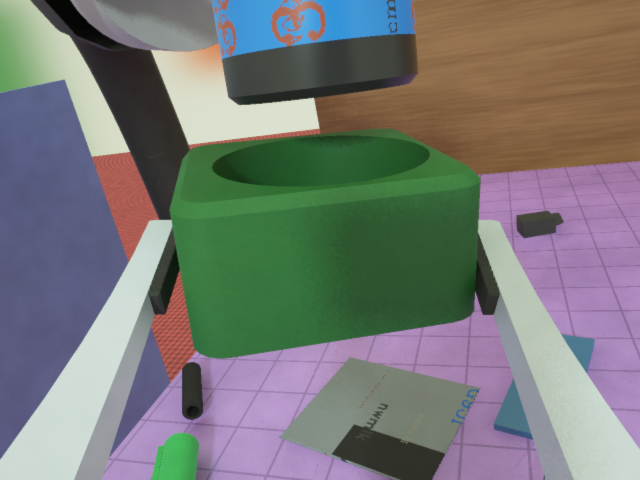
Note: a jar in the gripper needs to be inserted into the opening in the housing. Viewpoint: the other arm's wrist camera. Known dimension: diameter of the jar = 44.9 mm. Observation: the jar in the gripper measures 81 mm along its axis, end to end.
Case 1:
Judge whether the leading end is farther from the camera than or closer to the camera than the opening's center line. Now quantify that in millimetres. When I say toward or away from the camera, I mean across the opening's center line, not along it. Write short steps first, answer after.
Leading end at (323, 93), opening at (320, 156)
Gap along the axis ≈ 13.6 mm
Pushed straight in, it lands at (326, 150)
Its miss has a component of 5.9 px farther from the camera
Scale that way ≈ 0.89 px/mm
Offset = 5.9 / 0.89 = 6.6 mm
Answer: 6.6 mm farther

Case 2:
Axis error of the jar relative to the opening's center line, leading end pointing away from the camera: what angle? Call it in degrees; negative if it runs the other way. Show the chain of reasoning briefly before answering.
If it were straight, the jar would be seen about 84° from end-on
It's seen about 88° from end-on
Its back end leans 88 - 84 = 4° farther from the camera, so its leading end points closer to the camera
Answer: -4

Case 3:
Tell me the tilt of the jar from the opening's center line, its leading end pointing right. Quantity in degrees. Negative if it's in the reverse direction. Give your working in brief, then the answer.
Leading end at (323, 93)
20 mm back along its center line: (313, 3)
If it were straight, that would be at (318, 2)
The difference has a component of 5.4 px left
At about 4.42 px/mm, that's 5.4 / 4.42 = 1.2 mm
Its back end leans asin(1.2 / 20) = 3° that way, so its leading end points right
Answer: +3
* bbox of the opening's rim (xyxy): [212, 135, 429, 186]
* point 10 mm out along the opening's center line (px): (317, 113)
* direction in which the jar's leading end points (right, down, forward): [0.12, 0.95, 0.29]
